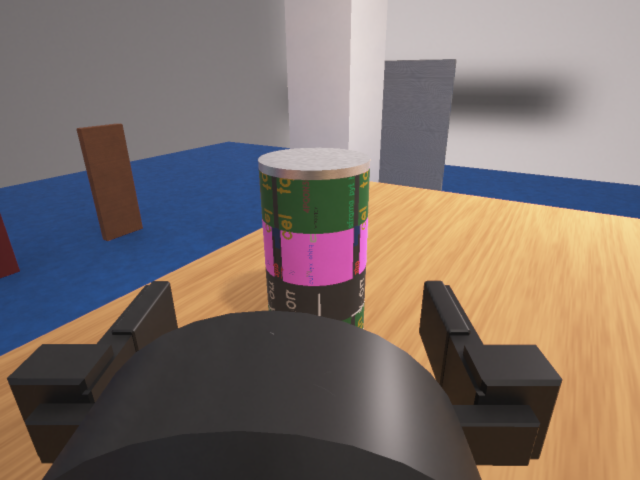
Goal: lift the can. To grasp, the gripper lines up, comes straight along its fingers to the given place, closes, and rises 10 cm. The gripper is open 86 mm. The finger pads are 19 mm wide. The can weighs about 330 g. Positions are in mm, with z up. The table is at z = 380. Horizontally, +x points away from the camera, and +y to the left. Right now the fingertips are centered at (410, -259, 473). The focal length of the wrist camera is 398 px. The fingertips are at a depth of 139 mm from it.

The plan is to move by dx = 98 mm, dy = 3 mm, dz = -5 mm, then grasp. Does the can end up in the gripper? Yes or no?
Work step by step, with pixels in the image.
Open fingertips: (227, 221) and (375, 221)
Their height above the table: 89 mm
Way in: clear.
The fingers overlap it by 14 mm from their tips.
They meet a corner or a slope.
That's too steep for friction to hold.
Answer: No

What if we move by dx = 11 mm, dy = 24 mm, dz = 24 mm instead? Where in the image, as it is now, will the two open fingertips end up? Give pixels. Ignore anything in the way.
(106, 232) and (351, 231)

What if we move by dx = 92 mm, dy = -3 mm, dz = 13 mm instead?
(232, 196) and (388, 195)
